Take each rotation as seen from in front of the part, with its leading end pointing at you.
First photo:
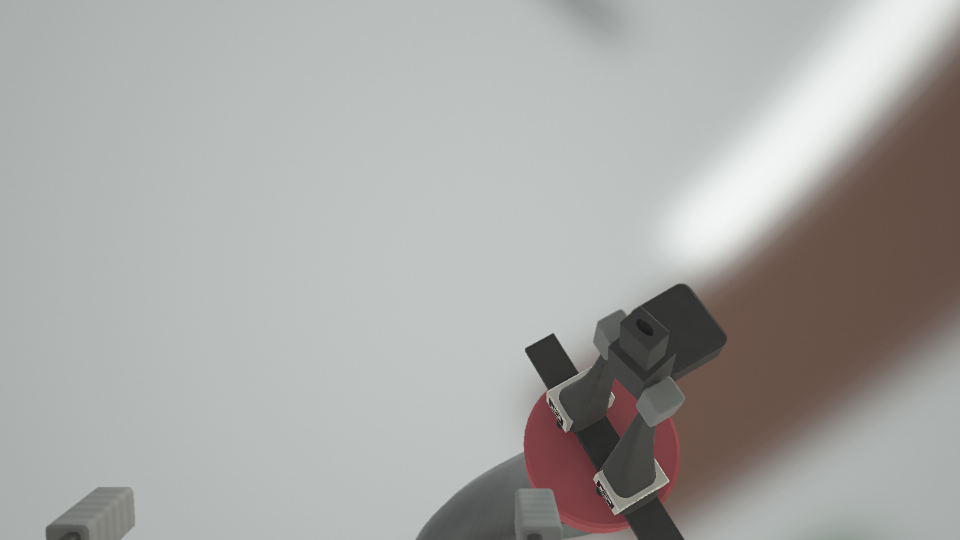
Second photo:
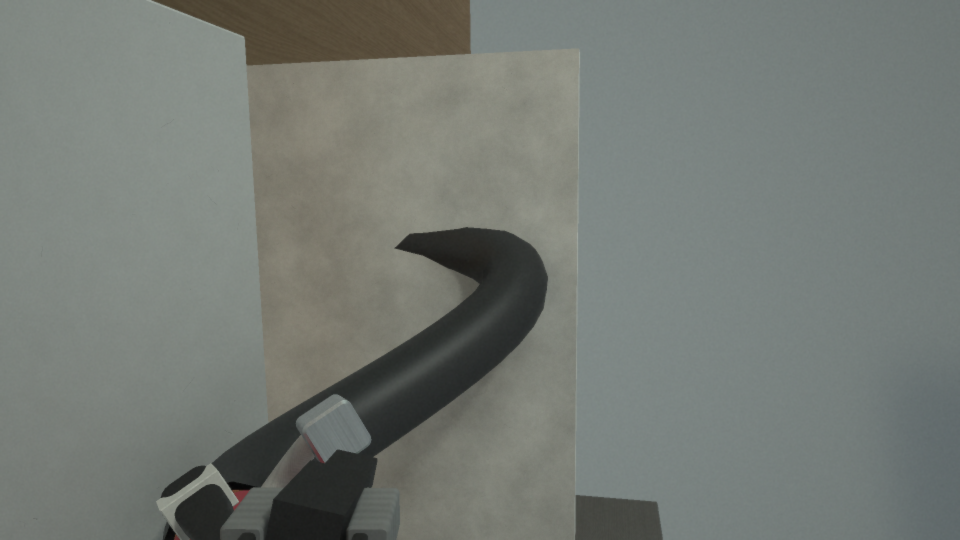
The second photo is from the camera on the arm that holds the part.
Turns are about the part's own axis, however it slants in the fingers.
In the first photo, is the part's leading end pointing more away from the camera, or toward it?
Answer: Toward

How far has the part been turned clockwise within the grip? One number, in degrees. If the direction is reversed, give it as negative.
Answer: -11
